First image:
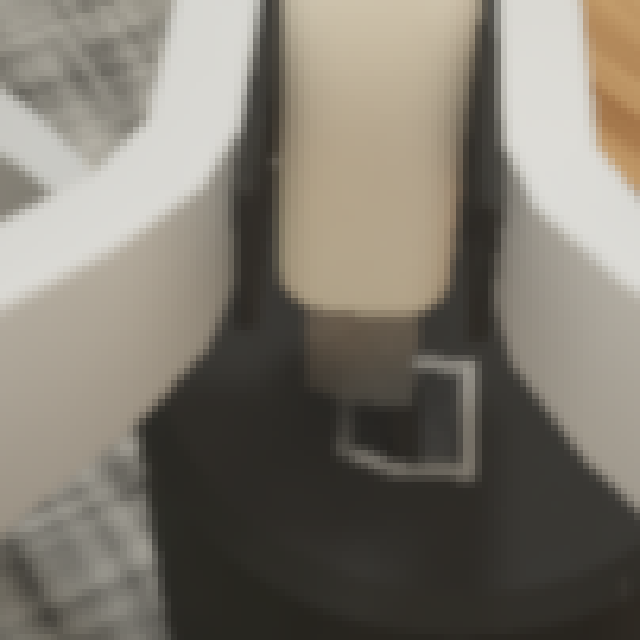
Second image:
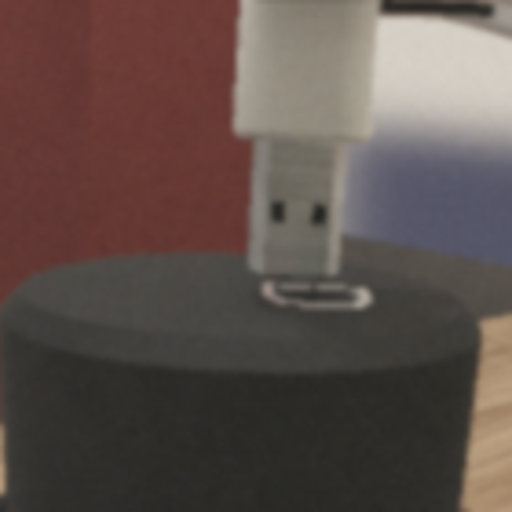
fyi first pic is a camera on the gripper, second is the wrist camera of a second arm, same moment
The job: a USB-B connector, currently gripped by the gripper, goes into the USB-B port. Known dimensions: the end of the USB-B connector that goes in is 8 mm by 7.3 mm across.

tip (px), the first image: (360, 359)
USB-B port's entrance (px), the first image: (406, 415)
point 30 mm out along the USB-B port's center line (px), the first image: (433, 112)
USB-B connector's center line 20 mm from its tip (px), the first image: (370, 162)
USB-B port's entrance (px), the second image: (317, 295)
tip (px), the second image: (292, 271)
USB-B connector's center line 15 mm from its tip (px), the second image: (302, 105)
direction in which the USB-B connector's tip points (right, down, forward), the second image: [-0.06, 0.93, 0.37]
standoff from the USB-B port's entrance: 2.8 mm
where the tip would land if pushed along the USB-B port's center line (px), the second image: (291, 301)
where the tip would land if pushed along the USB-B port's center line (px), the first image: (359, 383)
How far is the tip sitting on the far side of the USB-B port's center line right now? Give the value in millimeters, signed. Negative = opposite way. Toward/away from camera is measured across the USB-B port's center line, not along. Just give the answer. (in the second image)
-3.6
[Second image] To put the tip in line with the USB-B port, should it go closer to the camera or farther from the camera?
farther
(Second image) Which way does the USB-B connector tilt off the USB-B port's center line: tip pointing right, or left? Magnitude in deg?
0°
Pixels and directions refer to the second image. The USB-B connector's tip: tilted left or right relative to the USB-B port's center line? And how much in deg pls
0°
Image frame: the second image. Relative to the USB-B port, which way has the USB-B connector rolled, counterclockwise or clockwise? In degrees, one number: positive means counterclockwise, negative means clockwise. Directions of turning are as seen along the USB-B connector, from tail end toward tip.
0
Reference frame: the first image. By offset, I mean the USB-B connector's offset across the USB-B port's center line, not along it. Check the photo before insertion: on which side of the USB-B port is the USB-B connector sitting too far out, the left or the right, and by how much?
The left, 3.5 mm
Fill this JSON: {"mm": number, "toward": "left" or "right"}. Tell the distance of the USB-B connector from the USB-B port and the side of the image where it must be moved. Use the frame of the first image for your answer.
{"mm": 3.5, "toward": "right"}
